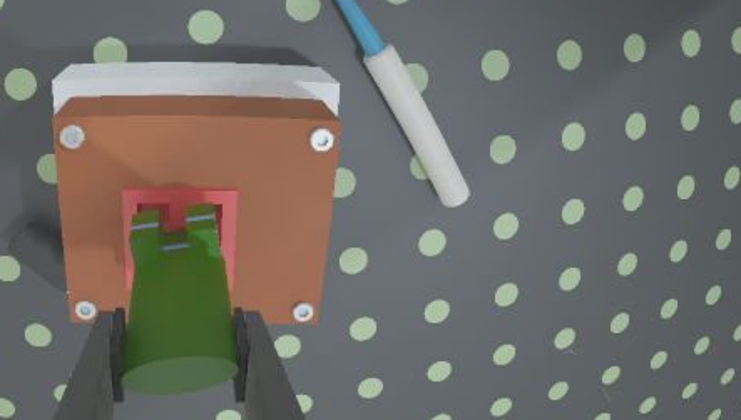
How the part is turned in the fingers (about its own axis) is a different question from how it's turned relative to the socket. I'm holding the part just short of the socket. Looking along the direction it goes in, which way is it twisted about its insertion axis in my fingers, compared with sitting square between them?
Counterclockwise
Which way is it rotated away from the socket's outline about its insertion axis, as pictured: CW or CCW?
CCW
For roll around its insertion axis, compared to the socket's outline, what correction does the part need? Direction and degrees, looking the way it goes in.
Clockwise 9°
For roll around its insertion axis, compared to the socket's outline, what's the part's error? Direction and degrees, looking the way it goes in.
Counterclockwise 9°
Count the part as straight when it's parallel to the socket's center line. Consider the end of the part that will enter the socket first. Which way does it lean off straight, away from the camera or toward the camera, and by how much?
Toward the camera, 2°
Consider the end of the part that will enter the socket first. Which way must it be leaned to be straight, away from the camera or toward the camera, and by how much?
Away from the camera, 2°
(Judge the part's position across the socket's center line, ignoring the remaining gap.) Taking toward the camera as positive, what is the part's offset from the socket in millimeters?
2.2 mm
